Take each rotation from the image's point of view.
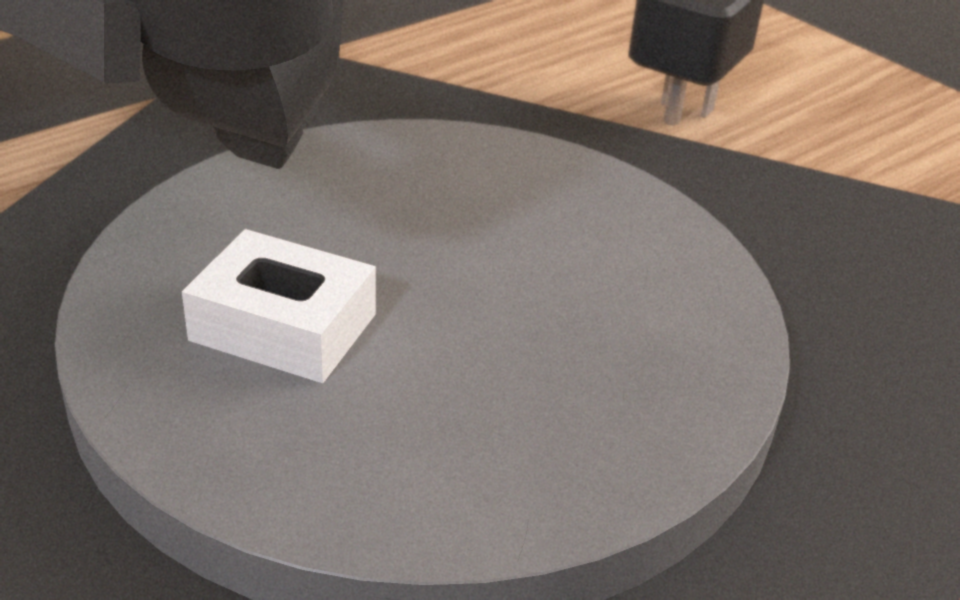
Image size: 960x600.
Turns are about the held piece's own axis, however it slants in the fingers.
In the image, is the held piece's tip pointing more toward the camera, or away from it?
away
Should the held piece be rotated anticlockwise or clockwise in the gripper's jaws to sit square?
clockwise
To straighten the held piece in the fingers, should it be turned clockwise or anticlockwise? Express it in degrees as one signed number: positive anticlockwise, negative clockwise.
-31.5
